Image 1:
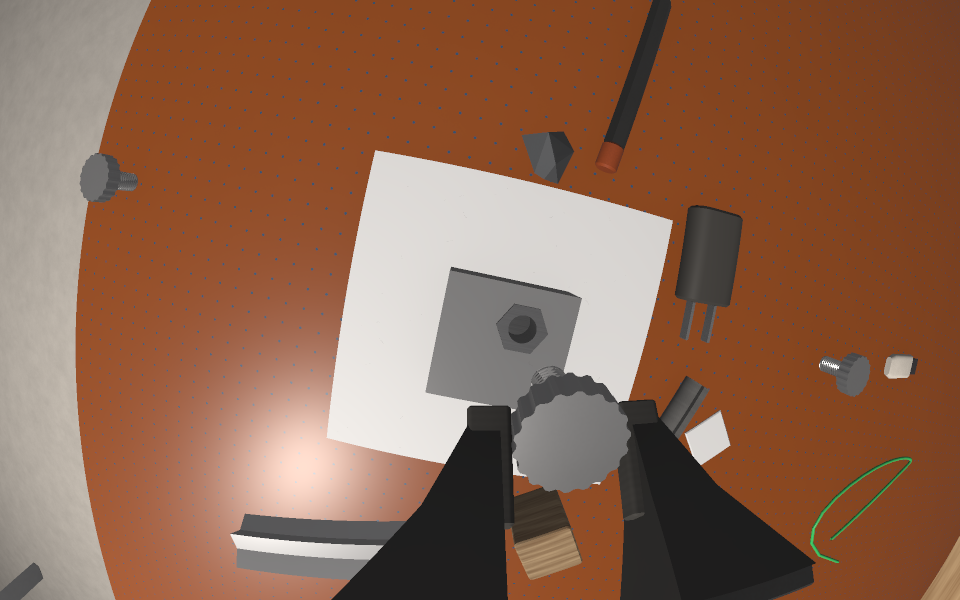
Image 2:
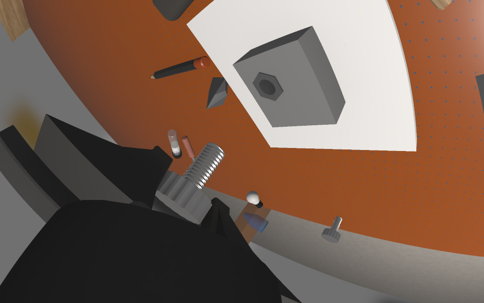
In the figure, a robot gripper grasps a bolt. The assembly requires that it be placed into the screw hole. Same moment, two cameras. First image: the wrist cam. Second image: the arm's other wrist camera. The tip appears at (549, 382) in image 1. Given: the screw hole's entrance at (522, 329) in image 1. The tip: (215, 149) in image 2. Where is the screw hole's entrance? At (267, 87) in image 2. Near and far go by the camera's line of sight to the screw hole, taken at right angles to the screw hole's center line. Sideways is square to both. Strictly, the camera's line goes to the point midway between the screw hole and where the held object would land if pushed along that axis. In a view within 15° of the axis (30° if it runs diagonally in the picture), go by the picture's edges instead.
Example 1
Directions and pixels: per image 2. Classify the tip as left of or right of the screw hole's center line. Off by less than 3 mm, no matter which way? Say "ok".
ok

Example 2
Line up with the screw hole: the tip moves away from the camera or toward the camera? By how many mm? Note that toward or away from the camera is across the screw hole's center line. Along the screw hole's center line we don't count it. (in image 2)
away, 3.3 mm

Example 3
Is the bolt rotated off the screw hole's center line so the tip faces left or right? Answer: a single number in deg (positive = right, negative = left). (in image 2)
-3

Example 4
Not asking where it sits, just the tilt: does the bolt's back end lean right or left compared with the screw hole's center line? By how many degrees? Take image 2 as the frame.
right, 3°

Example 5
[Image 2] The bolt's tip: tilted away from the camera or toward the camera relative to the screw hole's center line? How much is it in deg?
away, 5°
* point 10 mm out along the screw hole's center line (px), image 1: (526, 335)
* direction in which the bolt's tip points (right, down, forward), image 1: [0.00, -0.21, 0.98]
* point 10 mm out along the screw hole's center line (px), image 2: (258, 97)
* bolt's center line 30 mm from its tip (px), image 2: (176, 204)
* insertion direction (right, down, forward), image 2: [0.55, -0.70, 0.45]
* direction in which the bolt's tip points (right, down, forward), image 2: [0.48, -0.71, 0.51]
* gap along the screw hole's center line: 51.1 mm
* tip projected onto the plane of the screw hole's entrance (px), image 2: (271, 85)
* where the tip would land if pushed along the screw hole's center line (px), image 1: (522, 338)
